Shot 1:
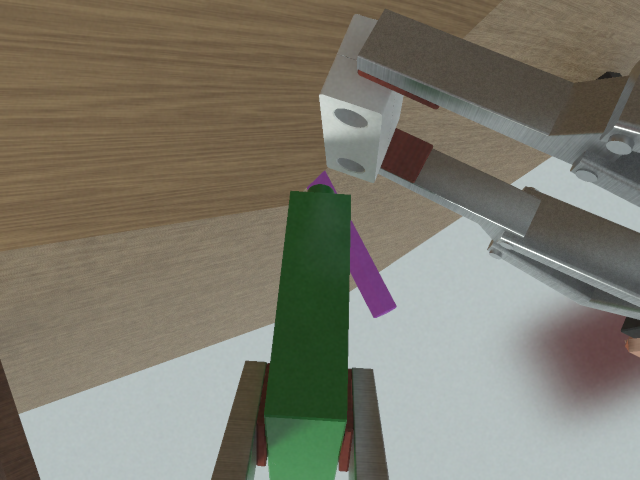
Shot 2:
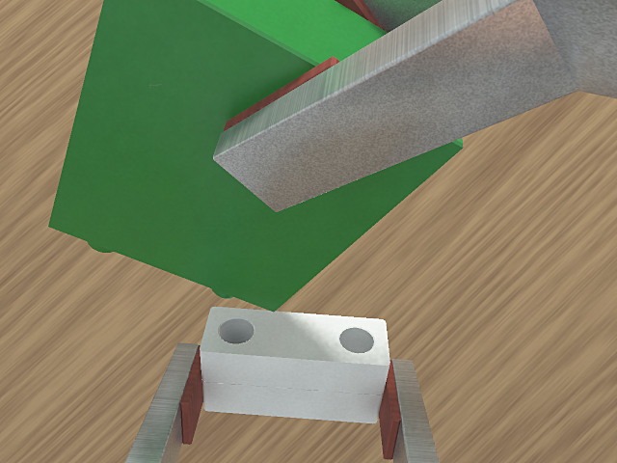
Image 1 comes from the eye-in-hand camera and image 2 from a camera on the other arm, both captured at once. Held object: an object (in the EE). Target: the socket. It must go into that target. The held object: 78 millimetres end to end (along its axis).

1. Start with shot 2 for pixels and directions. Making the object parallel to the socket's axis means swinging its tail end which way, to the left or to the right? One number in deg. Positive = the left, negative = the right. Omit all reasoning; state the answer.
22
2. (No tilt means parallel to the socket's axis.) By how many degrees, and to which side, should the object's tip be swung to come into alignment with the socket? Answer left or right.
22 degrees, right
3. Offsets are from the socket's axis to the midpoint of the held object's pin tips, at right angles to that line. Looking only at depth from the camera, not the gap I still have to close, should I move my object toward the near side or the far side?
Toward the near side.
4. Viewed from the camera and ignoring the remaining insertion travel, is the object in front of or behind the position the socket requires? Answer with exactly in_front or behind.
behind
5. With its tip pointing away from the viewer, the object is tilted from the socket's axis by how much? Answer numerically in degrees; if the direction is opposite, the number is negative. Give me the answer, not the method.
24
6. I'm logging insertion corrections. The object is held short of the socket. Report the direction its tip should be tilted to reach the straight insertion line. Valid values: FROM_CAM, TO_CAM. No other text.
TO_CAM
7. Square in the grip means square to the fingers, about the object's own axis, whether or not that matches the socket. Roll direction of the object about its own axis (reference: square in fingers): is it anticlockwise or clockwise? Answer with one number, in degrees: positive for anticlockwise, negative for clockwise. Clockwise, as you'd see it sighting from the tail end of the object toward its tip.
0
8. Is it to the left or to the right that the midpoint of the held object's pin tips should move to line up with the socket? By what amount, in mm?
right, 32.9 mm
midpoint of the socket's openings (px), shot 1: [350, 144]
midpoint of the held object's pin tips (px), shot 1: [318, 225]
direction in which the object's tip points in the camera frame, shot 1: [0.05, -0.76, 0.64]
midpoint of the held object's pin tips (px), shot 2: [166, 261]
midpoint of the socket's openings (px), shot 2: [296, 334]
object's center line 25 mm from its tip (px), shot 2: [198, 211]
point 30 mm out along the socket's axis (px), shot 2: [303, 242]
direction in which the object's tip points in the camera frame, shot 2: [-0.48, 0.48, 0.73]
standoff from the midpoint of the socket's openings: 17.1 mm
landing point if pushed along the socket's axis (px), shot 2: [171, 311]
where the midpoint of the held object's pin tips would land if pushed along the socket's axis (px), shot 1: [336, 181]
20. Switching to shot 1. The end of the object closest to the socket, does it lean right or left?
It leans left.
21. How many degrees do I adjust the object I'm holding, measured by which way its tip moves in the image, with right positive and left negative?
14°
